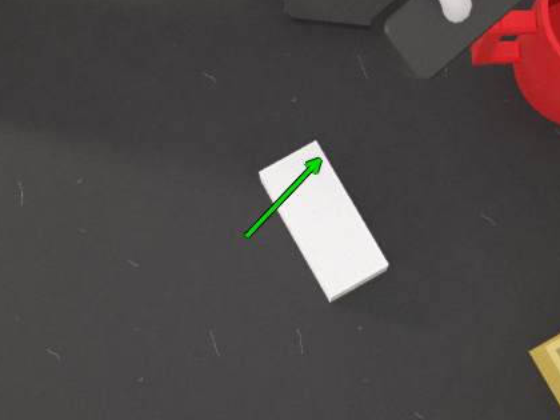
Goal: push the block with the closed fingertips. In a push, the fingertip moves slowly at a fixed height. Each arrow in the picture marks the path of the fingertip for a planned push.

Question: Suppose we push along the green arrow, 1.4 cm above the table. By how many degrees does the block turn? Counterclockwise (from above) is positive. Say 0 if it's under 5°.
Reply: -42
